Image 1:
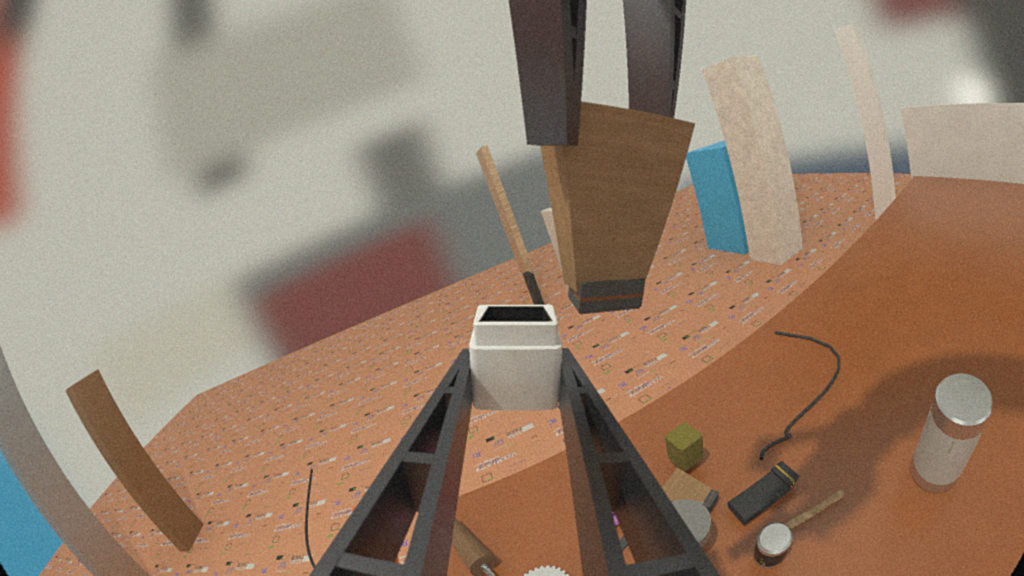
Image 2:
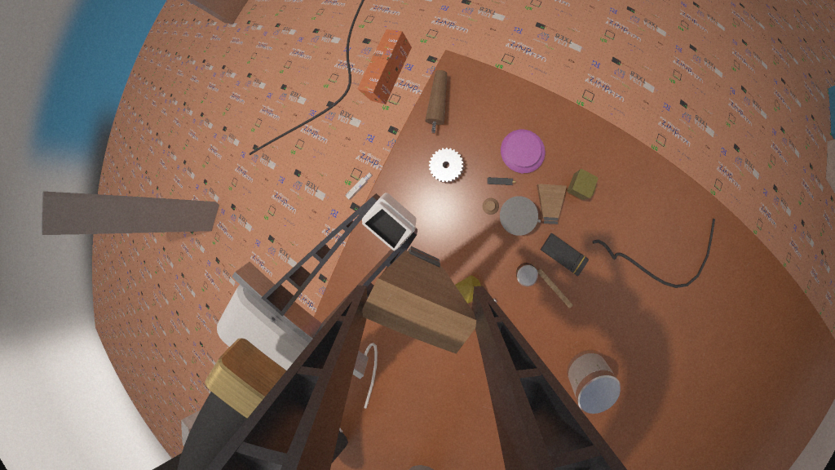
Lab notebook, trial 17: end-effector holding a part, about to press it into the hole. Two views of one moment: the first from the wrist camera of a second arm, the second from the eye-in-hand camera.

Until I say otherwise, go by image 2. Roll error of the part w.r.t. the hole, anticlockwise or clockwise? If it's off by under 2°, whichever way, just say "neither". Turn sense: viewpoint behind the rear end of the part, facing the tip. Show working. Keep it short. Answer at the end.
Across its tip, its midline runs from (404, 253) to (436, 268)
Matched to the hole, that would run from (406, 250) to (433, 272)
So it's rolled about 15° anticlockwise
Final answer: anticlockwise
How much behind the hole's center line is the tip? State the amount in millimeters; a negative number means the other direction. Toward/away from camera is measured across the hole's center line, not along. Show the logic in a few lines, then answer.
Image 2: tip at (420, 261), hole at (386, 227)
Image 1: tip at (601, 304), hole at (515, 313)
Let g be the gap along the axis, d the offset away from image 2's camera, and s the offset to the right in image 2
s ≈ 21.4 mm
In image 2 it looks 8.1 mm out along the axis: 0.29 g + 0.93 d - 0.22 s = 8.1
In image 1 it looks 2.4 mm out along the axis: 0.93 g - 0.33 d + 0.18 s = 2.4
Solving: g = 3.0 mm, d = 12.8 mm
Final answer: 12.8
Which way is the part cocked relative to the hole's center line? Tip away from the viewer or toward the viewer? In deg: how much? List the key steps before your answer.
If it were straight, the part would be seen about 22° from end-on
It's seen about 24° from end-on
Its rear end leans 24 - 22 = 2° away from the viewer, so its tip points toward the viewer
Final answer: 2° toward
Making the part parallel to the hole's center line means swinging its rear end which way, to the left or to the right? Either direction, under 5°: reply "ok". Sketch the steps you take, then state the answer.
Tip at (420, 261)
50 mm back along its center line: (419, 314)
If it were straight, that would be at (417, 309)
The difference has a component of 3.4 px to the right
At about 2.64 px/mm, that's 3.4 / 2.64 = 1.3 mm
Its rear end leans asin(1.3 / 50) = 1° that way, so its tip points to the left
Final answer: ok
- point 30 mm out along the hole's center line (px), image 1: (515, 209)
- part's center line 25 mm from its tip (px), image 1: (610, 218)
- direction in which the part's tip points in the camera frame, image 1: [-0.03, 0.96, 0.29]
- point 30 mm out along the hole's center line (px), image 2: (377, 245)
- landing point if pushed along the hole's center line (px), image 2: (420, 259)
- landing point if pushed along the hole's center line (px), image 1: (600, 314)
